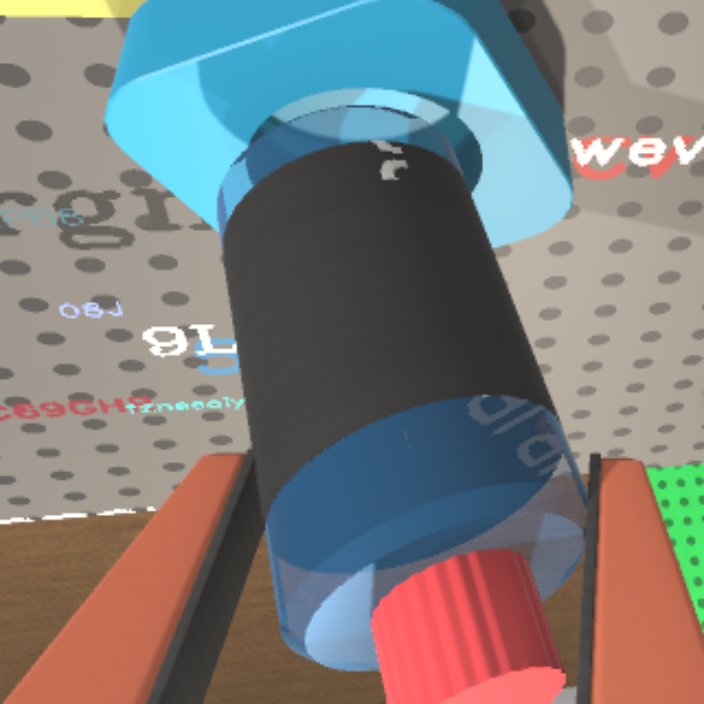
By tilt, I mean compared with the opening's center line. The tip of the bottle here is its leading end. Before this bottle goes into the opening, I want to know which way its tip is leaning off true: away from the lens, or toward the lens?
Away from the lens
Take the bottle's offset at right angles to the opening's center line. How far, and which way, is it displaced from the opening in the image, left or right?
4 mm left
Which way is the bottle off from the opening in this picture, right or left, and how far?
Left, 4 mm
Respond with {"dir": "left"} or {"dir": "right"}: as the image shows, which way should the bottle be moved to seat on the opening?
{"dir": "right"}
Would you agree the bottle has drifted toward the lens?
Yes
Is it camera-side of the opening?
Yes.
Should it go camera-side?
No.
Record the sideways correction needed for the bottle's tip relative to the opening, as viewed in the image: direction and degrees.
Right, 13°
